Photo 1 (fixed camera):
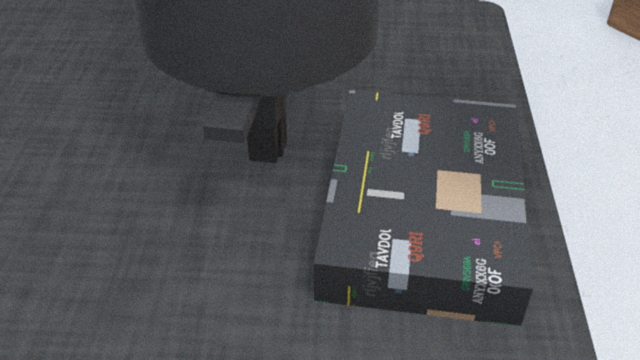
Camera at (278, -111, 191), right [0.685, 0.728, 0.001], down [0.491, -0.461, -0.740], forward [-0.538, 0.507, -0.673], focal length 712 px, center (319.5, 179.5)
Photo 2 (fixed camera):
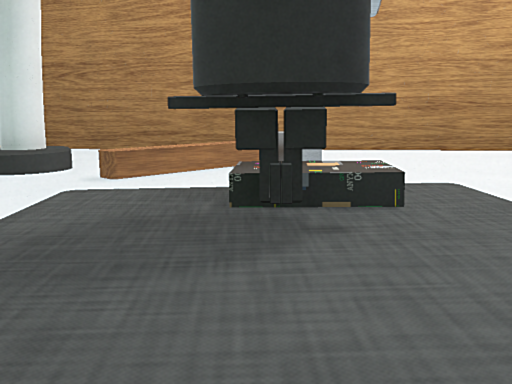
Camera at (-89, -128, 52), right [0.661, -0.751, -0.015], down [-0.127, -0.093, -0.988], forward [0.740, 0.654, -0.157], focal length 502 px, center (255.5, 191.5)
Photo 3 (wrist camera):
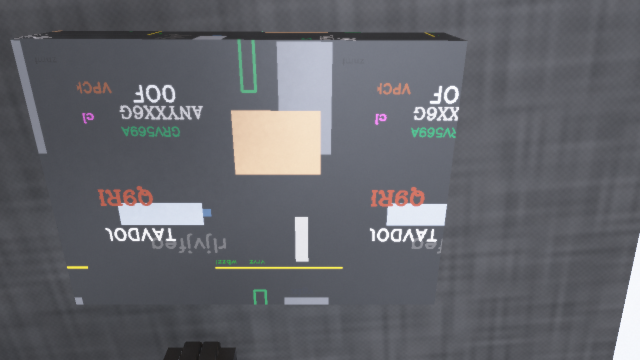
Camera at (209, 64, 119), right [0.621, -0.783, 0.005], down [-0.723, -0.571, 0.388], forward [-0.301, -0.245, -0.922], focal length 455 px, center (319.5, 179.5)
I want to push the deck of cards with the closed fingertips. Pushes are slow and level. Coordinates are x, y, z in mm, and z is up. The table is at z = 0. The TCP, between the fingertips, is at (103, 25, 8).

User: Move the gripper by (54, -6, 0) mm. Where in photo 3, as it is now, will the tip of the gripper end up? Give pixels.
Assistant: (328, 251)

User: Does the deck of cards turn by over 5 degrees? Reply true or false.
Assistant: true

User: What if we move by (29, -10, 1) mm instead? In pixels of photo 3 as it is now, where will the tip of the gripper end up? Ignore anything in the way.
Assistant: (284, 316)
